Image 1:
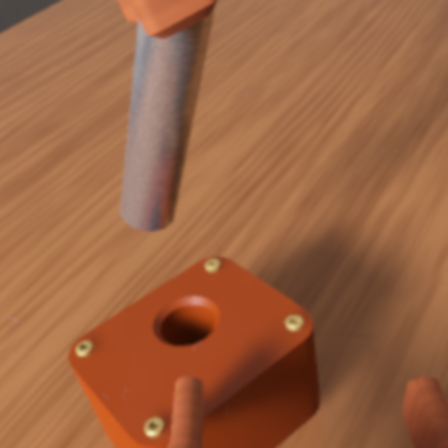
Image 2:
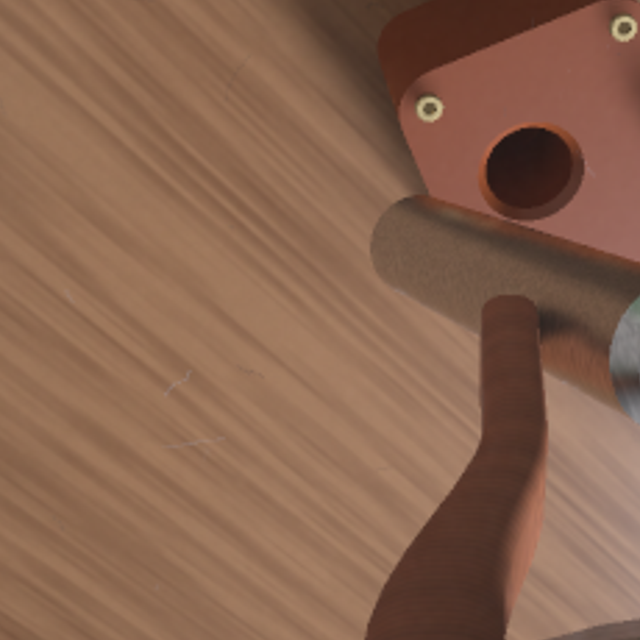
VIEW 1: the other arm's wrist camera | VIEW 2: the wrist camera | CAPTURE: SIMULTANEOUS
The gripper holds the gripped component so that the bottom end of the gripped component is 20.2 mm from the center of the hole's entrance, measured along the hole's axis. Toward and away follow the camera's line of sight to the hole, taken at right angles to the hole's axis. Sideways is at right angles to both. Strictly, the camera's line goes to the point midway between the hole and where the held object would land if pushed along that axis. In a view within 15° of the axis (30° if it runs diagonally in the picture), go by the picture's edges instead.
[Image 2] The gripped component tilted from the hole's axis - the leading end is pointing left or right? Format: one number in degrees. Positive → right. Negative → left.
-19
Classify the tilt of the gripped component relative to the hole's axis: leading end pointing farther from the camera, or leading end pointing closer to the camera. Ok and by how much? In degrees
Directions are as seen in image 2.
farther, 12 degrees
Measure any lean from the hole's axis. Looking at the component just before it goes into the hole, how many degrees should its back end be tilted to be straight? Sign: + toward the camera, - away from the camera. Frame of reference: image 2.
-12°
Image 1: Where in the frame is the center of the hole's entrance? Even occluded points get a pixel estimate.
[186, 320]
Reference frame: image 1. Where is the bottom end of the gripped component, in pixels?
[146, 216]
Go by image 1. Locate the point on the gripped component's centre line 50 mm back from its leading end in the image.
[171, 49]
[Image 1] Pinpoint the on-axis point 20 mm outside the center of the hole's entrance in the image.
[169, 264]
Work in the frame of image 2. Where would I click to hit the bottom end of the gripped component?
[413, 243]
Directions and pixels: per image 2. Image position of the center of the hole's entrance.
[531, 172]
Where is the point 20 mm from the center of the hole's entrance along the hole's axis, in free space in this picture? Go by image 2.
[560, 226]
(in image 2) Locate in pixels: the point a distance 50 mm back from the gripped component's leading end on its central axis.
[570, 310]
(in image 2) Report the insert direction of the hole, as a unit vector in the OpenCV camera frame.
[-0.16, -0.35, 0.92]
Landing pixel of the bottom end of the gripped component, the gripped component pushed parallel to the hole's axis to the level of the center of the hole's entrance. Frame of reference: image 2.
[396, 185]
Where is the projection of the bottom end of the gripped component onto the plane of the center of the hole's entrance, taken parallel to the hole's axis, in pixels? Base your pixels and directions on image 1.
[163, 271]
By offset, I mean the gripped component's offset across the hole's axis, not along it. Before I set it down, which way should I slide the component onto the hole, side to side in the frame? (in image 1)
Right
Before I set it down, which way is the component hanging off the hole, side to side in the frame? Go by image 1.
Left
